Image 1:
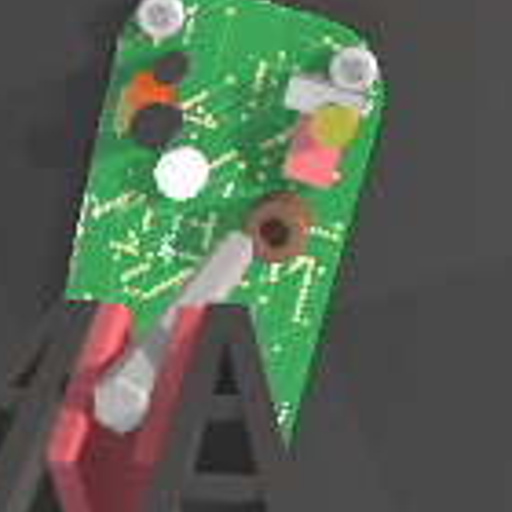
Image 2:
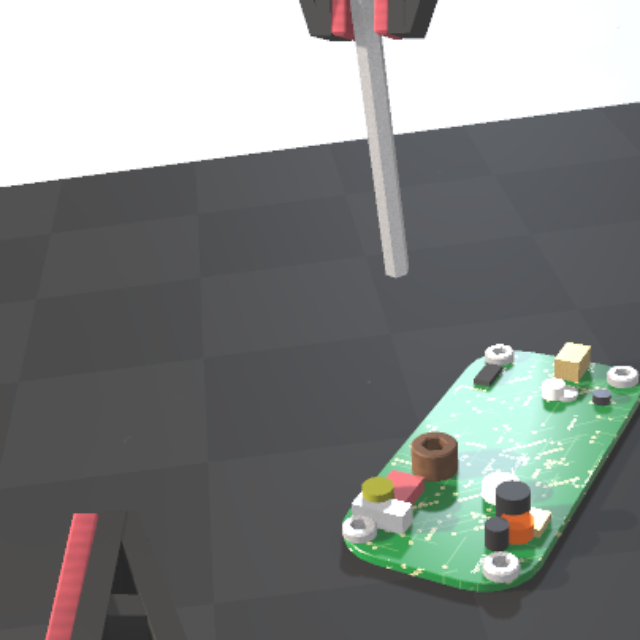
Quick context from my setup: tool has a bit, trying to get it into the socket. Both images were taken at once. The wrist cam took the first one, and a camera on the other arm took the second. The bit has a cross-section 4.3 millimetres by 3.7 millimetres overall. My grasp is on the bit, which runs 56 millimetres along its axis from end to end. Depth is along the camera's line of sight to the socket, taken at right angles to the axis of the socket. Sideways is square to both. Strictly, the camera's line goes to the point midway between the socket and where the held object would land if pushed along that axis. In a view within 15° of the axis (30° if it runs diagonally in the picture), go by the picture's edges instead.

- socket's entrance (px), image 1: [272, 233]
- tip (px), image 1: [235, 248]
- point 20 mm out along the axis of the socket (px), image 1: [248, 280]
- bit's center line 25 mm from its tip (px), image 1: [195, 301]
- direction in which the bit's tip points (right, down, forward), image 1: [-0.03, -0.21, 0.98]
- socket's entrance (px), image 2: [434, 443]
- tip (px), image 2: [397, 272]
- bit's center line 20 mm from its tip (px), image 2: [384, 168]
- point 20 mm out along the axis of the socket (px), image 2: [431, 358]
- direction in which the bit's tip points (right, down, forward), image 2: [0.19, 0.74, 0.65]
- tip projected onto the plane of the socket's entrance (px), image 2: [407, 477]
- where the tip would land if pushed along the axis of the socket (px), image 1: [294, 151]

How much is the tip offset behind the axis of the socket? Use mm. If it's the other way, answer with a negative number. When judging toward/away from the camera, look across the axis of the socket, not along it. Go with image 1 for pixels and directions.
-12.4

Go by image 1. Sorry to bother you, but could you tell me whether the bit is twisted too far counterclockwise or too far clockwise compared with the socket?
Counterclockwise

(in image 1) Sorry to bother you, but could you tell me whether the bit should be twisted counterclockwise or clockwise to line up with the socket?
Clockwise

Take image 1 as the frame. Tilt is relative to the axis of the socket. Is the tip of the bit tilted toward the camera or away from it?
away
